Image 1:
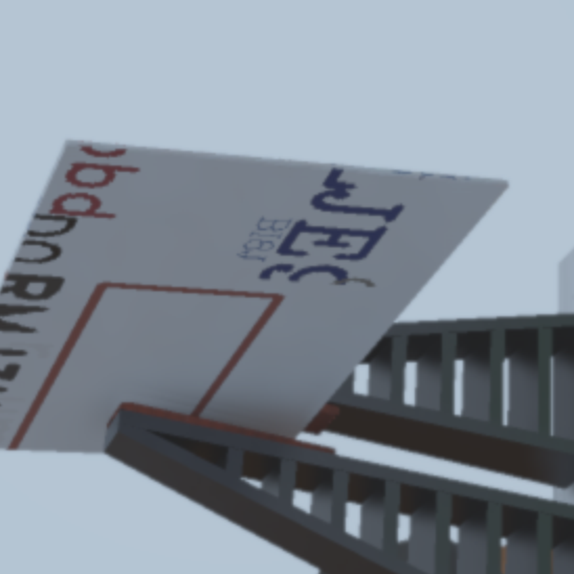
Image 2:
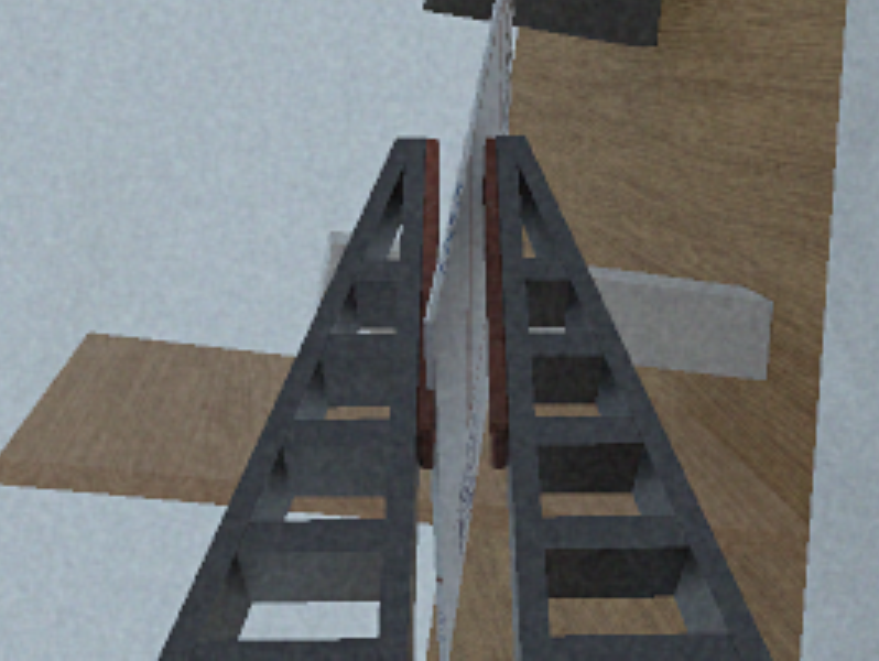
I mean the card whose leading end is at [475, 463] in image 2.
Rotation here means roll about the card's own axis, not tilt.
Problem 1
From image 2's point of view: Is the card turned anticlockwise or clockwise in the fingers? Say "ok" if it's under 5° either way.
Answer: Clockwise
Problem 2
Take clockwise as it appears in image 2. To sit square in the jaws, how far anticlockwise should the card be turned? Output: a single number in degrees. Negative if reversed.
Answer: 10
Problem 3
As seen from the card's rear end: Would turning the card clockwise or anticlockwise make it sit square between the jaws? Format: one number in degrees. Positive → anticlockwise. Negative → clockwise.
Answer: 10
